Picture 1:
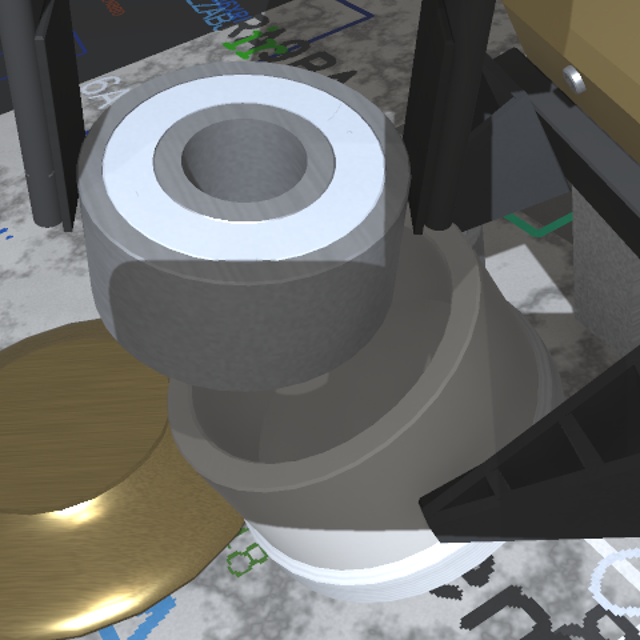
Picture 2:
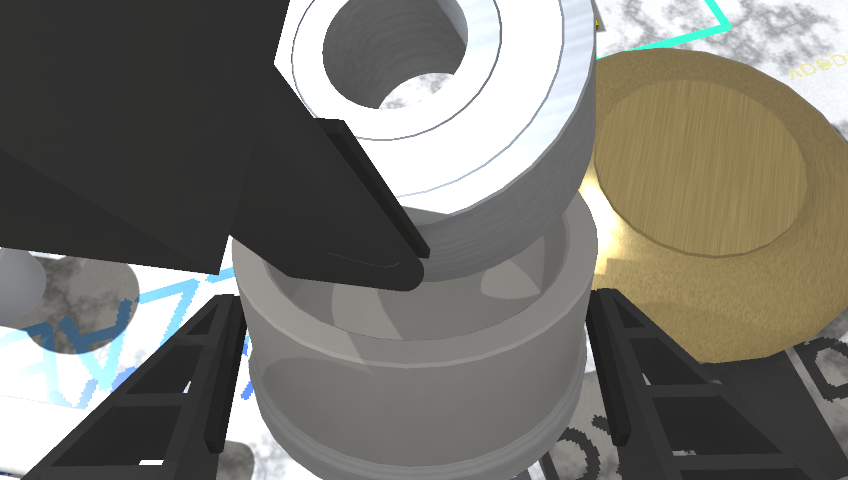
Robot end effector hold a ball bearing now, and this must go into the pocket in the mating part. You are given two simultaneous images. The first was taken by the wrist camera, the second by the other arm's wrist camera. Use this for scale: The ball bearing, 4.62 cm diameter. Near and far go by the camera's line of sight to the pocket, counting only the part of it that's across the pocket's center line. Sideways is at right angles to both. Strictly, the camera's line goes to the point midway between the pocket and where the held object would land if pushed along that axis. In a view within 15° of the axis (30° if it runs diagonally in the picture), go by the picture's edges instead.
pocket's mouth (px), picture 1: [313, 330]
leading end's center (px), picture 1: [243, 266]
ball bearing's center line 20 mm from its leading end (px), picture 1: [244, 169]
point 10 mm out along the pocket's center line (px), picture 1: [281, 290]
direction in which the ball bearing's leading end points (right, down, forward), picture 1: [-0.02, 0.75, 0.66]
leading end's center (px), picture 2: [431, 126]
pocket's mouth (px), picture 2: [414, 224]
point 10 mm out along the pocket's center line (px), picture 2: [413, 171]
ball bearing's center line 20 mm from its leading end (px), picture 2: [397, 51]
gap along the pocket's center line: 16 mm
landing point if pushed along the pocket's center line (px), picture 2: [431, 212]
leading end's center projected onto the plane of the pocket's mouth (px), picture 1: [294, 329]
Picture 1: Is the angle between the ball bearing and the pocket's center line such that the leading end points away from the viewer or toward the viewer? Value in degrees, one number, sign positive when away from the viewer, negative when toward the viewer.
20
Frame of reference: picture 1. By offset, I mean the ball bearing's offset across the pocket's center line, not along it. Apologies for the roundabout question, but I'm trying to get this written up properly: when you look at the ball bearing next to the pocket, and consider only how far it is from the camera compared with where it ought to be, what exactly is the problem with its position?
It's too far from the camera
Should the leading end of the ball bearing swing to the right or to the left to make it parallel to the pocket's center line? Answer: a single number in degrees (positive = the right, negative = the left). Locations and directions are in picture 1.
26
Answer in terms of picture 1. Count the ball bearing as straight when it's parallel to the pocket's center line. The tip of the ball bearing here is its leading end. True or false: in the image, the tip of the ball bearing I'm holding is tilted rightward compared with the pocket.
False
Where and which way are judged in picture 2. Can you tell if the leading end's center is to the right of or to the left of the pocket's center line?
right
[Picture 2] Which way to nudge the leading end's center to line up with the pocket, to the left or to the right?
left
